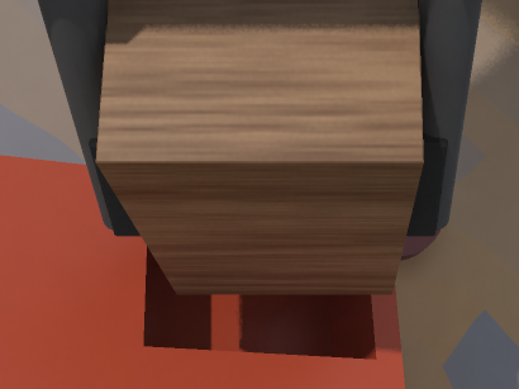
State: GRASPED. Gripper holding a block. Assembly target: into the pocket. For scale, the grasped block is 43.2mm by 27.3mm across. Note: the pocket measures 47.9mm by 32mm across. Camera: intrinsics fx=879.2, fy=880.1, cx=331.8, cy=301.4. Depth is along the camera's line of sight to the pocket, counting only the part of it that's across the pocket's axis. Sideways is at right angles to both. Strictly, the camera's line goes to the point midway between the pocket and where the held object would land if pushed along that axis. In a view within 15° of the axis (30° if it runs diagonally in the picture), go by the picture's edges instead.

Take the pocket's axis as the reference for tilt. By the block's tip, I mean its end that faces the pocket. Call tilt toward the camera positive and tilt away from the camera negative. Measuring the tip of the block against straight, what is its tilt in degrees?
-16°

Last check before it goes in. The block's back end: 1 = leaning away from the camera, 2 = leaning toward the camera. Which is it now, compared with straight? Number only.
2

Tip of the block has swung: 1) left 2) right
2

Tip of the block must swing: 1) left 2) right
1

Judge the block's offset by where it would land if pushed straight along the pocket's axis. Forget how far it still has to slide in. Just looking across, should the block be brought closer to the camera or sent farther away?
closer

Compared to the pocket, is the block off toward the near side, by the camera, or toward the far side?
Toward the far side, 8.2 mm.

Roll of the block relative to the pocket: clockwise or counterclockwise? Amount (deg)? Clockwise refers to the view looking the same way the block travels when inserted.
clockwise, 2°

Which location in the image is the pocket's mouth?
(262, 281)

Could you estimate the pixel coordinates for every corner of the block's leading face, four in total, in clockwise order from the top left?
(183, 169), (389, 169), (392, 294), (177, 294)

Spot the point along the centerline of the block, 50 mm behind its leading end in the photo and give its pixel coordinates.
(268, 115)

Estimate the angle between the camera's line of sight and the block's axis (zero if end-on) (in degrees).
20°

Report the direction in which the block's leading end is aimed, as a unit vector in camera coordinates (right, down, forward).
[0.00, 0.27, 0.96]

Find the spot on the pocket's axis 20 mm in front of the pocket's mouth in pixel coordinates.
(286, 235)

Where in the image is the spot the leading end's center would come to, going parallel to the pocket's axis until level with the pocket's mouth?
(275, 250)

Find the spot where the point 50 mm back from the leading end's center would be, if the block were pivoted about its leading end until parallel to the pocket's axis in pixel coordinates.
(365, 75)

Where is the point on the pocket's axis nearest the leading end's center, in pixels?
(272, 262)
